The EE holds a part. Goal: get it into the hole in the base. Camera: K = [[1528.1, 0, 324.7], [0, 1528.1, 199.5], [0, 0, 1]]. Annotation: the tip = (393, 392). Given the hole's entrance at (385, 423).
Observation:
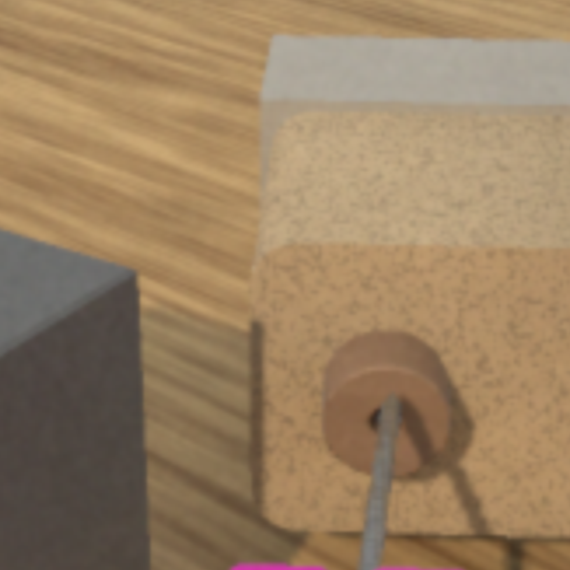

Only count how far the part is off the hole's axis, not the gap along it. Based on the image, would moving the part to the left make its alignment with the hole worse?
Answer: No

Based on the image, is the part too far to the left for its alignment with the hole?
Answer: No

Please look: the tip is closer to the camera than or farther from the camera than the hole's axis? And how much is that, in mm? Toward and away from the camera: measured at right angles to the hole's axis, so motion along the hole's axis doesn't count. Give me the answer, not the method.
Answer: closer, 6 mm
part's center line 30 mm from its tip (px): (373, 536)
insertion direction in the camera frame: [0.03, -0.40, 0.92]
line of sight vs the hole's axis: 32 degrees
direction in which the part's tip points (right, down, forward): [0.11, -0.40, 0.91]
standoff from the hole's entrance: 3 mm
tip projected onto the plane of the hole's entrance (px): (393, 380)
